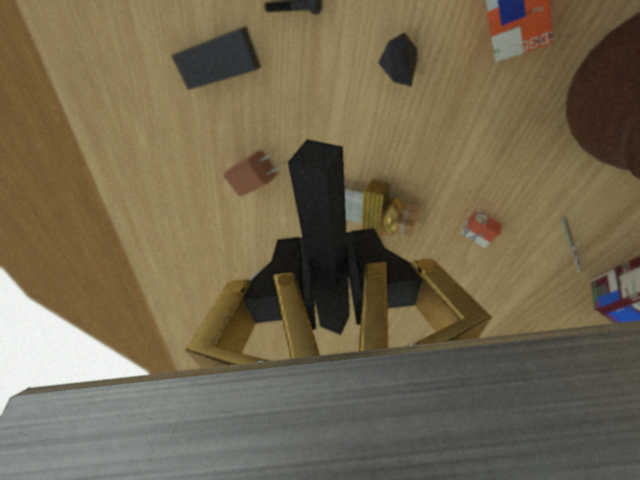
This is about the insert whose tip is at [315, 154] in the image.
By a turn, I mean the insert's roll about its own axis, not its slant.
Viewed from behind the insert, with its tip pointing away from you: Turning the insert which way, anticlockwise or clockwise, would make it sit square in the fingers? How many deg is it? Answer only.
clockwise, 30°
